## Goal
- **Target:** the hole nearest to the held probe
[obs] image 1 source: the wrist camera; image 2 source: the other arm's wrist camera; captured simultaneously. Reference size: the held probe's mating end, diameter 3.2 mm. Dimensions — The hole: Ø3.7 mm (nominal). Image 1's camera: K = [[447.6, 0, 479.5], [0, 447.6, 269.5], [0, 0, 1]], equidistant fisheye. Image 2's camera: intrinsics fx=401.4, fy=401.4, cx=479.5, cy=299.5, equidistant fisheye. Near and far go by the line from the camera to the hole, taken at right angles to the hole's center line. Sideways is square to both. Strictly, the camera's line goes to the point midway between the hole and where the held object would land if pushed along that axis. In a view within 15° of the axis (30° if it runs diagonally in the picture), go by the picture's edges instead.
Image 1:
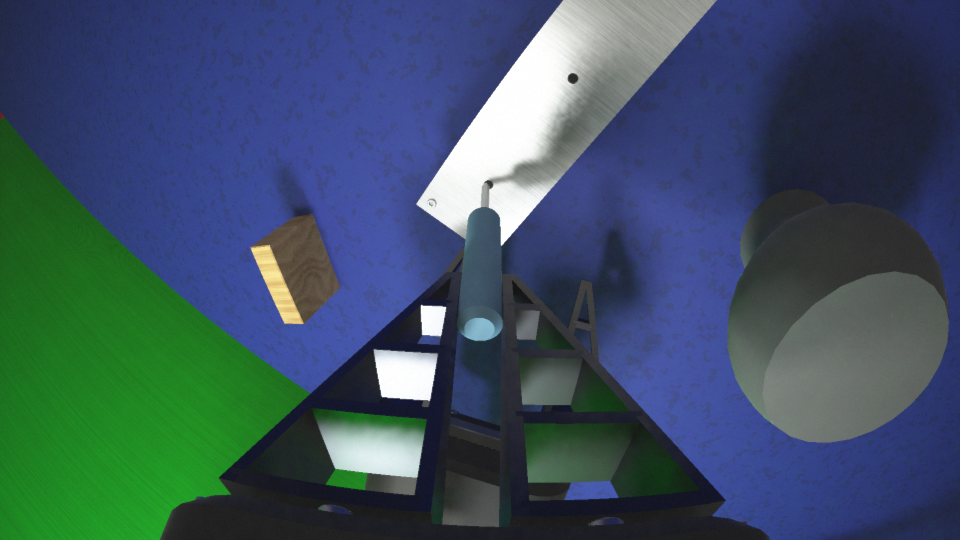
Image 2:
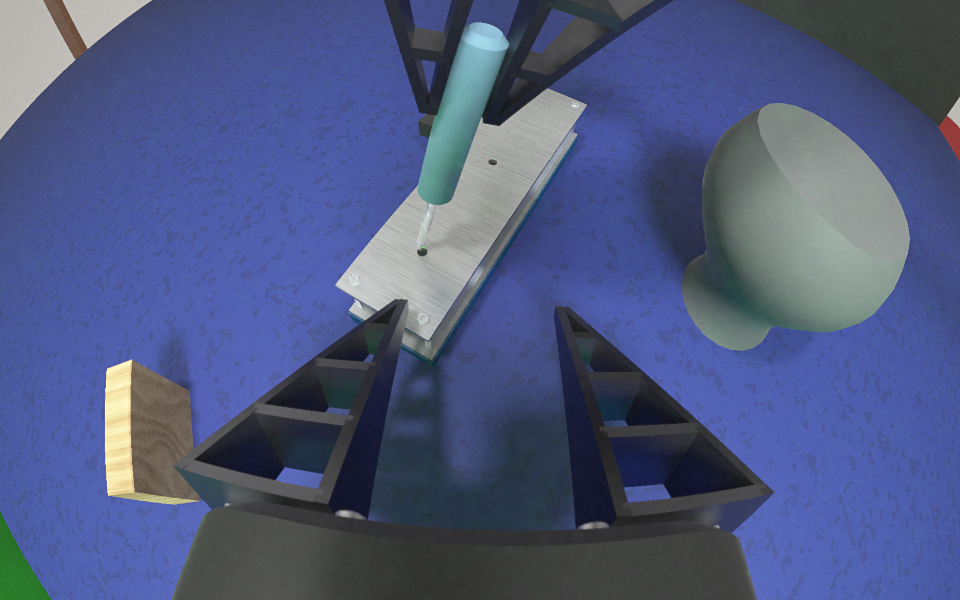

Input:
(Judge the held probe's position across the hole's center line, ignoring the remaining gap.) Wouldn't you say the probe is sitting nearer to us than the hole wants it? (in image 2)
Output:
No
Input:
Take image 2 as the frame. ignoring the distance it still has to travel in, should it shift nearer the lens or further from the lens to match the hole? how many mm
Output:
nearer the lens, 0.9 mm
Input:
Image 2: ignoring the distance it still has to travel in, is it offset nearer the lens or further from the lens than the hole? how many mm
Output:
further from the lens, 0.9 mm
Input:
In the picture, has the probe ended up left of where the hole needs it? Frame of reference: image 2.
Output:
Yes
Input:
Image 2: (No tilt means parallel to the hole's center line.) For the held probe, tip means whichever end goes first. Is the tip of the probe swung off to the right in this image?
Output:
No.
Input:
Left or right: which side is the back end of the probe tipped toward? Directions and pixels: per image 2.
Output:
Right
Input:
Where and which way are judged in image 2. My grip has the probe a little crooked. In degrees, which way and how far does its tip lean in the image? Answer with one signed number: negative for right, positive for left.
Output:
12°
